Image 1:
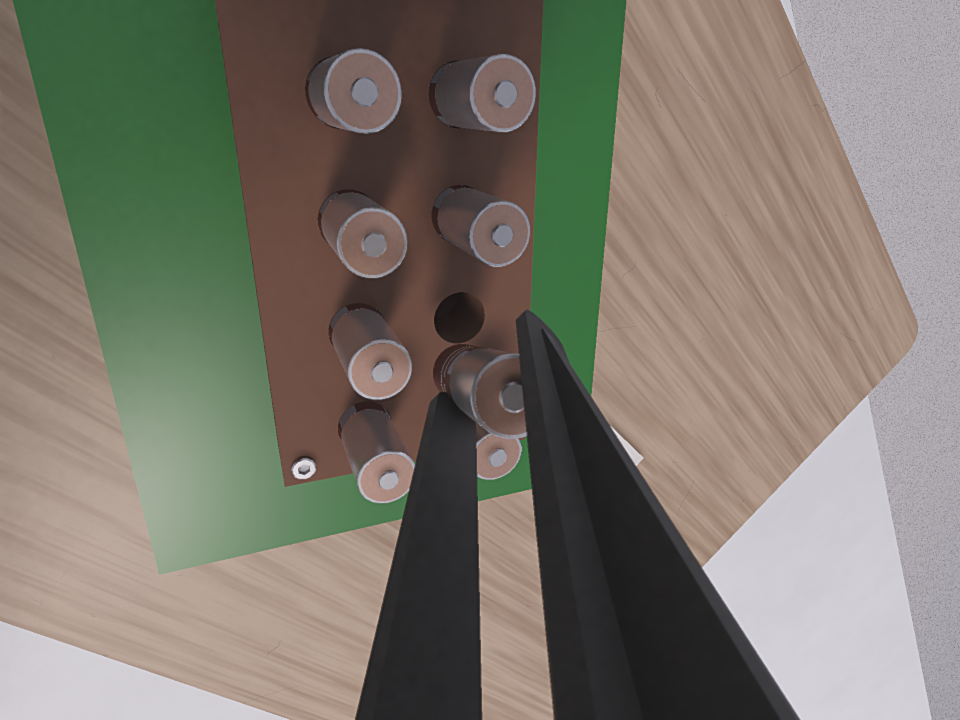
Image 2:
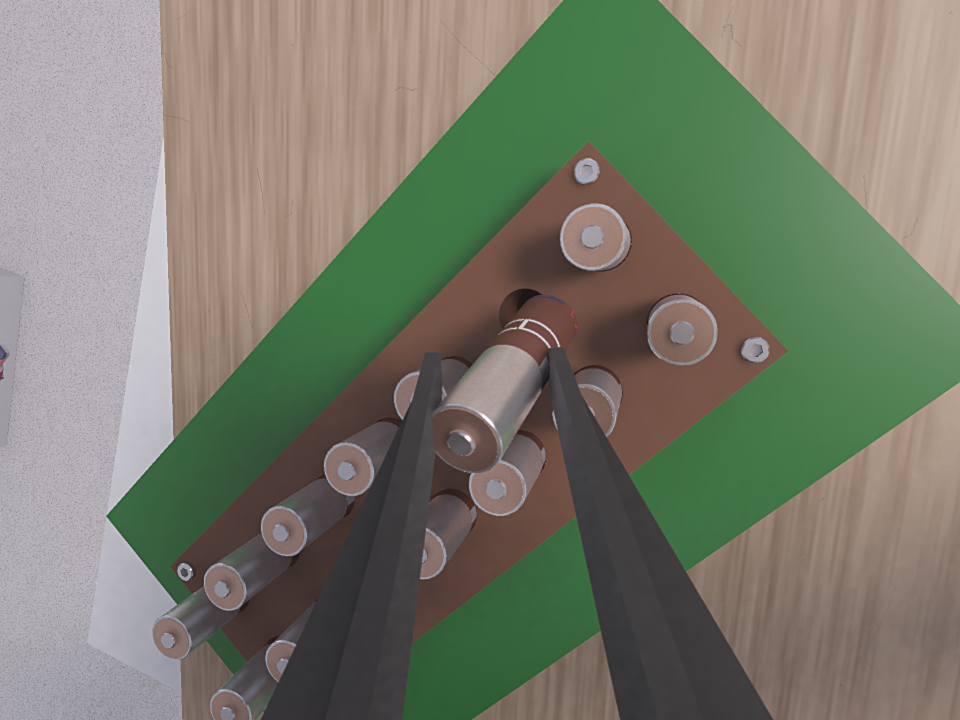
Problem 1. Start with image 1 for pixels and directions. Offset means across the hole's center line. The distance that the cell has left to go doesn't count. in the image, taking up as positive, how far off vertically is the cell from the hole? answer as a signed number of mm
-7.0 mm
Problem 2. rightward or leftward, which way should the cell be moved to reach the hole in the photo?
rightward
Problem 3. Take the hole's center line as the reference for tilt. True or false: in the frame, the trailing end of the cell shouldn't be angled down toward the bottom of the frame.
False
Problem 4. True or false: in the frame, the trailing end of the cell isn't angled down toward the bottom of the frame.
True
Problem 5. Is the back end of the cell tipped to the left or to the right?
left
